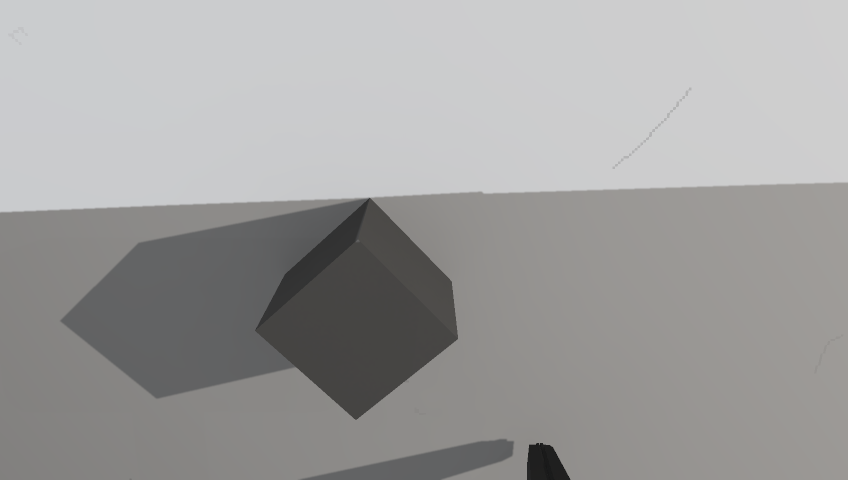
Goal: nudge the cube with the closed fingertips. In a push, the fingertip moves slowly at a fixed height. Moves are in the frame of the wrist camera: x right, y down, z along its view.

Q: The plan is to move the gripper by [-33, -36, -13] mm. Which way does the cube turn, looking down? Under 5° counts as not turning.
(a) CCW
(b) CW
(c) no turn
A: c

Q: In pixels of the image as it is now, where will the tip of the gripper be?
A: [399, 311]

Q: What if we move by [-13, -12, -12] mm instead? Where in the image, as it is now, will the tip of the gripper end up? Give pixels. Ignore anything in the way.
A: [488, 416]
